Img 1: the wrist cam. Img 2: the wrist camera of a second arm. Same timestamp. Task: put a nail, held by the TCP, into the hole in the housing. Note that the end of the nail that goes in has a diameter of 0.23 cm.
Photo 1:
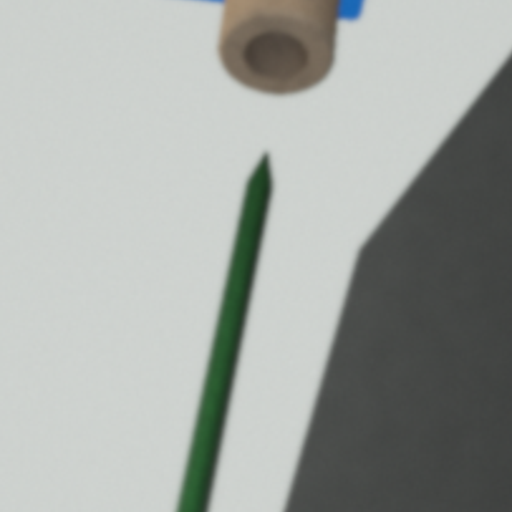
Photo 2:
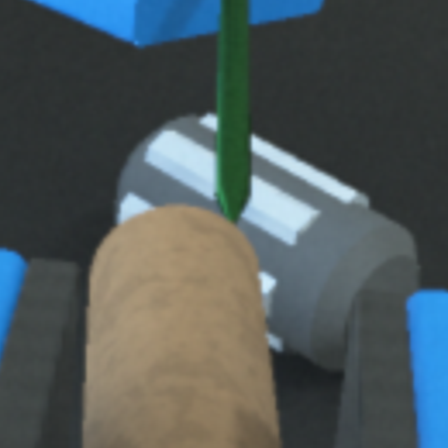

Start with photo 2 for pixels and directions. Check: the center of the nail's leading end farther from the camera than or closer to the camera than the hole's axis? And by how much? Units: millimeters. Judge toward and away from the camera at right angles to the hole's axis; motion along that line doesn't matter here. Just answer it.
Farther, 0.8 mm

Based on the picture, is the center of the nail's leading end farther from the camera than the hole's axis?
Yes

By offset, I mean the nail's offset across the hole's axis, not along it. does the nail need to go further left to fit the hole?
yes

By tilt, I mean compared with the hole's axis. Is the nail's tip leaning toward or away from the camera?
It's leaning away from the camera.

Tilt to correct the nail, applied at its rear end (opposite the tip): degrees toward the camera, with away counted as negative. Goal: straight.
-3°
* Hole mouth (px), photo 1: (275, 56)
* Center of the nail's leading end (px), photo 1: (266, 151)
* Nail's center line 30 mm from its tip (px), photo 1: (198, 480)
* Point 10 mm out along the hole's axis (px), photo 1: (264, 147)
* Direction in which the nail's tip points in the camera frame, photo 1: [0.18, -0.84, 0.51]
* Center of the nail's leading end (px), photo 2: (232, 225)
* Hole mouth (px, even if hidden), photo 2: (175, 276)
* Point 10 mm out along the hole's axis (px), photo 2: (172, 195)
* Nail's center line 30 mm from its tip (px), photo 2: (235, 11)
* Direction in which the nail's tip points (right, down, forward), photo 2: [0.02, 0.42, -0.91]
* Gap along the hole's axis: 7.1 mm
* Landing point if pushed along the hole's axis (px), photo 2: (238, 284)
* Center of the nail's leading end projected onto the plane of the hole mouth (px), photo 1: (274, 88)

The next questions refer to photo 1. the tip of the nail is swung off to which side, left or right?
right

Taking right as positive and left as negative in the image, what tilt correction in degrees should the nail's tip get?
-4°
